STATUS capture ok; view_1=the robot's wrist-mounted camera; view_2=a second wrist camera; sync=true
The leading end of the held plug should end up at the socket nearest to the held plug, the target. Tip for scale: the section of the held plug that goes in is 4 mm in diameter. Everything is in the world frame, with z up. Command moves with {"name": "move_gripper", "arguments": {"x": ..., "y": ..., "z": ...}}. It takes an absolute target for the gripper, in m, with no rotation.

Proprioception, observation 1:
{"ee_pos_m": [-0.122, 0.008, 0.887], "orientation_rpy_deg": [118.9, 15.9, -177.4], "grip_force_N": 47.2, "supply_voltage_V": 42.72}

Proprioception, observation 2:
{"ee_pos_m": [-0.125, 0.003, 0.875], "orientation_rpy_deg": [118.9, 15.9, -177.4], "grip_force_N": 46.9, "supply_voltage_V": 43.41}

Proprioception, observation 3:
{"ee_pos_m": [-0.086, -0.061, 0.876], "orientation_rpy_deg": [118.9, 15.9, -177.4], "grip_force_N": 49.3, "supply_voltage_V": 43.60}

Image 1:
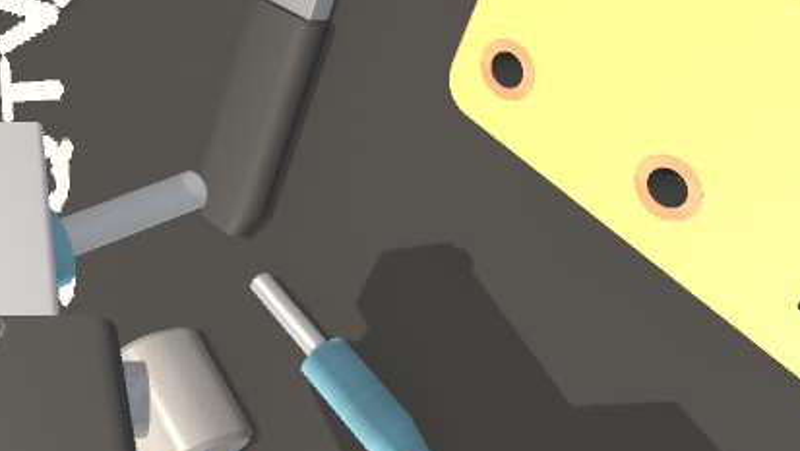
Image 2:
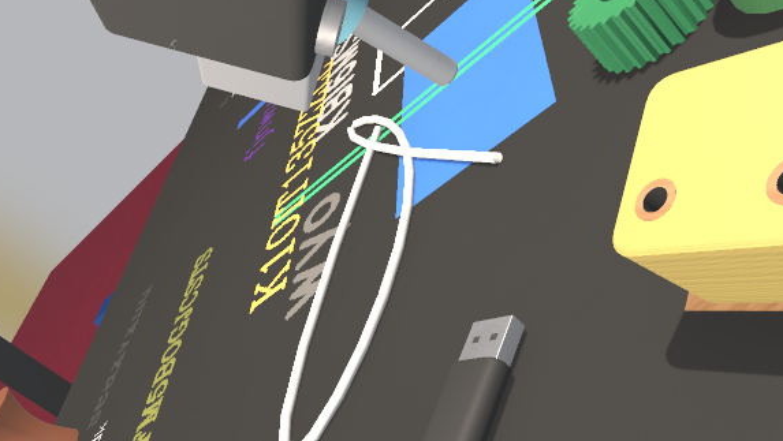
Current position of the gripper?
[-0.086, -0.061, 0.876]
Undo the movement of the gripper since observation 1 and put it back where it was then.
{"name": "move_gripper", "arguments": {"x": -0.122, "y": 0.008, "z": 0.887}}
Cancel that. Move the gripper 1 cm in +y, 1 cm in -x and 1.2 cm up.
{"name": "move_gripper", "arguments": {"x": -0.096, "y": -0.051, "z": 0.888}}
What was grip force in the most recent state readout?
49.3 N
